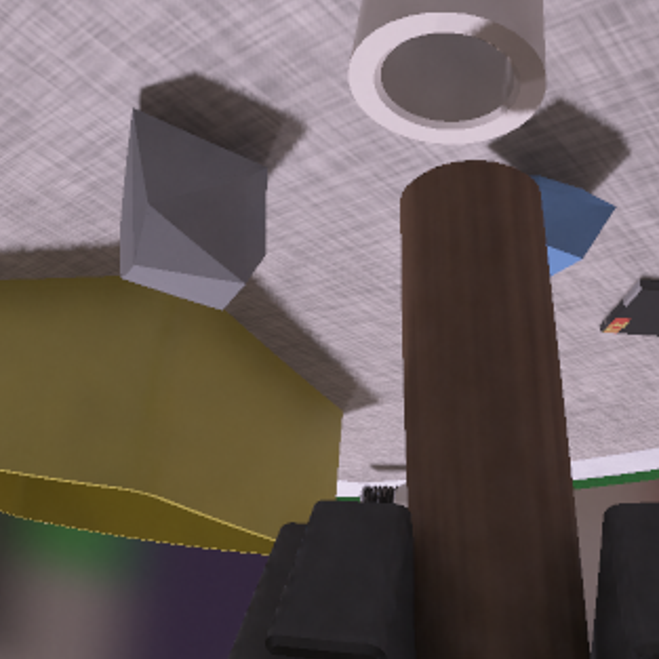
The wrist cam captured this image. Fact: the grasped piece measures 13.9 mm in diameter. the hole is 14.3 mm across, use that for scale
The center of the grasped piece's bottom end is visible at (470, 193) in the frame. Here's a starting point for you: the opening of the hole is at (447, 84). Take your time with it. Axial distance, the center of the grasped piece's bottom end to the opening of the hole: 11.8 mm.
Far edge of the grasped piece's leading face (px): (467, 222)
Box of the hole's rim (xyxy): [380, 37, 514, 126]
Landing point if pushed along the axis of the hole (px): (473, 102)
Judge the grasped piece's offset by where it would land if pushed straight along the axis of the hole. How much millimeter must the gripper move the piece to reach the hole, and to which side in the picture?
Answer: 3 mm to the left
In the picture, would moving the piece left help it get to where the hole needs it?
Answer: Yes
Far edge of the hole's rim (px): (445, 126)
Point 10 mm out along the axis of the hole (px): (442, 161)
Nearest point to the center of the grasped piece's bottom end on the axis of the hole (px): (441, 177)
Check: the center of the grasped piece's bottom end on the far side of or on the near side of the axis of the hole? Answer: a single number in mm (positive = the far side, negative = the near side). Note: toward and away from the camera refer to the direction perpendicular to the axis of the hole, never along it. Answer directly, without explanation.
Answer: 3
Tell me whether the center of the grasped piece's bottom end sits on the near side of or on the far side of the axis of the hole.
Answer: Far side
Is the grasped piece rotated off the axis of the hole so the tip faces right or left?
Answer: Left
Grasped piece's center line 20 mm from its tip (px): (482, 388)
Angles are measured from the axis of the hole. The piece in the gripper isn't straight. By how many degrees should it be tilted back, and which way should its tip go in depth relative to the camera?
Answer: 2°, tip away from the camera
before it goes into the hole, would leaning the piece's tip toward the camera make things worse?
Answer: yes
